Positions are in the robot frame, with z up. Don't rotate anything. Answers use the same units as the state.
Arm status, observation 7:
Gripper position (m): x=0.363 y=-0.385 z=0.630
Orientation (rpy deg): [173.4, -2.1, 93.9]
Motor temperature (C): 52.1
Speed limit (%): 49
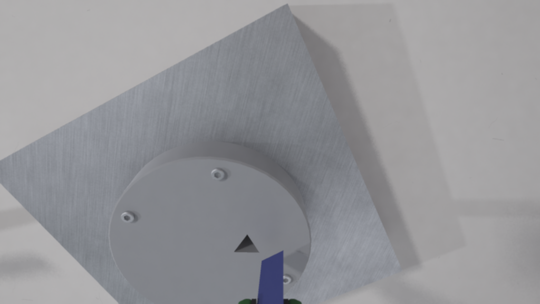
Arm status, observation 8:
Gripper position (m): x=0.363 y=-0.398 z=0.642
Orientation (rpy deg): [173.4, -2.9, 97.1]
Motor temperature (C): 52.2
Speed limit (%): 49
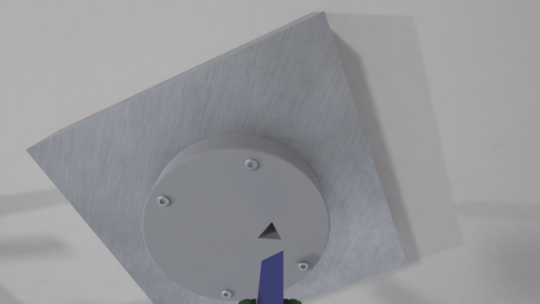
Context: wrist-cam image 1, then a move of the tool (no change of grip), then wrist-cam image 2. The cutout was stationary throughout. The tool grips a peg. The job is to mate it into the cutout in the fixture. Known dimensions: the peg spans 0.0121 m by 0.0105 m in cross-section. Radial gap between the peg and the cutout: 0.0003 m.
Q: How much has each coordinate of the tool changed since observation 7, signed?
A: x=0.000 y=-0.013 z=0.012

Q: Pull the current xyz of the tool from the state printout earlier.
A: x=0.363 y=-0.398 z=0.642

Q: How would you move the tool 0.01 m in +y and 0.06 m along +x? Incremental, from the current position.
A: x=0.060 y=0.010 z=0.000

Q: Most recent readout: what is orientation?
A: [173.4, -2.9, 97.1]
